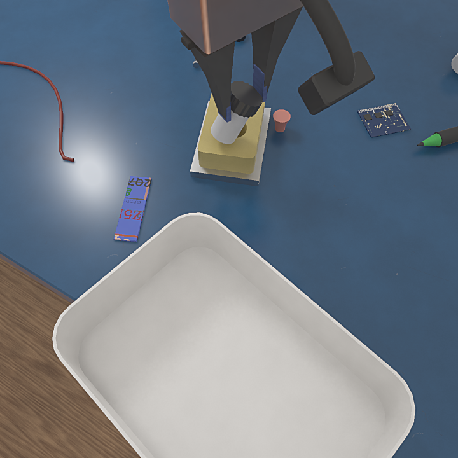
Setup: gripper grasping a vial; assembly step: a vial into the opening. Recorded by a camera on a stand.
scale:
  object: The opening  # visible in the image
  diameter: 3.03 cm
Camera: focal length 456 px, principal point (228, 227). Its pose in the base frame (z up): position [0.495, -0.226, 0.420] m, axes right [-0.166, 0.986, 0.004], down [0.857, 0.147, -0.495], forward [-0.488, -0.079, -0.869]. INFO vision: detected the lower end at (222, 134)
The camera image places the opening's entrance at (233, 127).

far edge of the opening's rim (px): (233, 117)
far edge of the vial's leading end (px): (222, 126)
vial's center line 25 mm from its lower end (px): (232, 117)
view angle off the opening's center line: 42.0°
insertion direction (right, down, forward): [0.00, 0.49, 0.87]
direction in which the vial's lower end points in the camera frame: [-0.42, 0.56, 0.72]
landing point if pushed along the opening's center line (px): (222, 139)
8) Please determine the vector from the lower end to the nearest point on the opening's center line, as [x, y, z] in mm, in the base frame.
[-18.5, 8.7, 0.0]
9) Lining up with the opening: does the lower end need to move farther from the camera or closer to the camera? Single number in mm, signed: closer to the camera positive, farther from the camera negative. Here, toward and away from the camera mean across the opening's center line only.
-16.8
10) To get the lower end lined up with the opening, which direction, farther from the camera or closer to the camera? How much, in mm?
16.8 mm farther
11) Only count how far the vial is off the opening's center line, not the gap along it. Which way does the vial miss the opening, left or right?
left
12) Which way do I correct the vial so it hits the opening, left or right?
right
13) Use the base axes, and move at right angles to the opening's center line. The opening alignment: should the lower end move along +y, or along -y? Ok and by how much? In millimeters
8.7 mm +y
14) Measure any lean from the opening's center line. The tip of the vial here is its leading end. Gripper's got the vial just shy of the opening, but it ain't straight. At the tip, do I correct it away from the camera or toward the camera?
Away
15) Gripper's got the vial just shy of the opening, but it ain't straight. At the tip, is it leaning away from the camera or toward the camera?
Toward
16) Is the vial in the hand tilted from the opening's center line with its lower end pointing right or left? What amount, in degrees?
24.5° left
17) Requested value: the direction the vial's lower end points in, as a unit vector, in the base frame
[0.20, -0.39, -0.90]
